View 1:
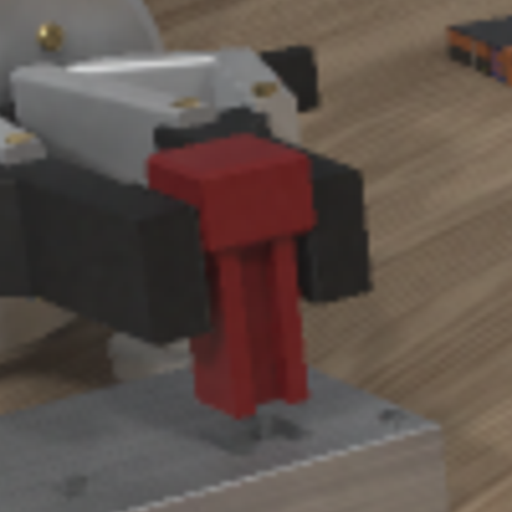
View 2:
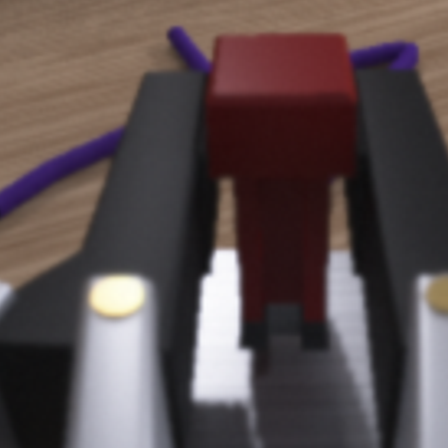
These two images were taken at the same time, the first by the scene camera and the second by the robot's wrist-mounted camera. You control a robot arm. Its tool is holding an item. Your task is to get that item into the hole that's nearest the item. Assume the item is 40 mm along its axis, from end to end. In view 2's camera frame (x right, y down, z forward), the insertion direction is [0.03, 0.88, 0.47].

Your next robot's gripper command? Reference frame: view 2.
It's lined up and straight, so push it straight in.
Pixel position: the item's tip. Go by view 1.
[252, 401]
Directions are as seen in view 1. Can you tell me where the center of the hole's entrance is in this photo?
[256, 435]
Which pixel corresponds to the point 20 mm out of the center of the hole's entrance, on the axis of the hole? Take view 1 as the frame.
[242, 313]
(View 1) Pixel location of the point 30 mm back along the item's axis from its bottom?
[232, 214]
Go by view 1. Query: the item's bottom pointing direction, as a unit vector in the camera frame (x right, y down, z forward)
[0.06, 0.92, 0.39]
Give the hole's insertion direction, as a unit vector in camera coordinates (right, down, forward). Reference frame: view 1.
[0.06, 0.92, 0.39]
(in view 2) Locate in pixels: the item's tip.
[283, 292]
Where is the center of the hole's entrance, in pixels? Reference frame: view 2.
[283, 318]
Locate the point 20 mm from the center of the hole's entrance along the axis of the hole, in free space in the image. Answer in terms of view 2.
[283, 219]
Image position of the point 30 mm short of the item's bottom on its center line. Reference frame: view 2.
[281, 126]
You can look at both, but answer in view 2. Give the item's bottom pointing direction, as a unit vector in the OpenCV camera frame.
[0.03, 0.88, 0.47]
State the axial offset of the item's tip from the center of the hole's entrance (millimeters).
5.6 mm
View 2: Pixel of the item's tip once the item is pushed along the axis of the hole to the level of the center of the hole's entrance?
[283, 318]
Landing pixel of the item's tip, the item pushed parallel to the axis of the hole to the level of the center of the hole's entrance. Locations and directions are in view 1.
[256, 435]
